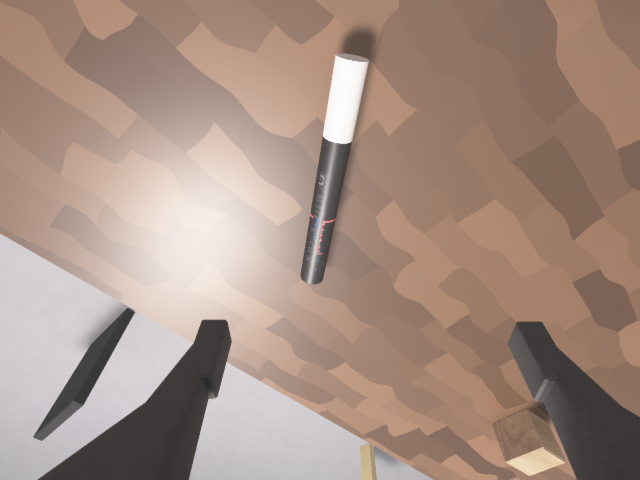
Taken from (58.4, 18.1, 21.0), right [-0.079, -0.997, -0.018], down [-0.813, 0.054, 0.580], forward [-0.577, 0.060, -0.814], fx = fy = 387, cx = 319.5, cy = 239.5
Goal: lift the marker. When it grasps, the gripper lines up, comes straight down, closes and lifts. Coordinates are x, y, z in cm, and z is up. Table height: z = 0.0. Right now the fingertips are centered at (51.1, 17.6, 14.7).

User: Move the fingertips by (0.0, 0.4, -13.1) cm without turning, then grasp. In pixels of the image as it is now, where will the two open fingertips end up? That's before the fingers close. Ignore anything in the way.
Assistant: (275, 135) and (405, 135)

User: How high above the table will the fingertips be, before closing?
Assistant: 1.6 cm

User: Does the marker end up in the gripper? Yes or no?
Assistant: No
